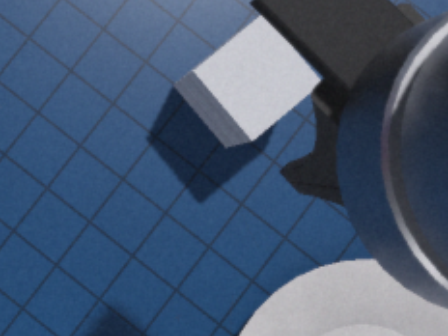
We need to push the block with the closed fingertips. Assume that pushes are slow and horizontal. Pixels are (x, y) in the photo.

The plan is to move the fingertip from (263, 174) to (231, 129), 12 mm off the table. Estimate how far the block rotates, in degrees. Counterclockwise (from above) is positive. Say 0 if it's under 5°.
-18
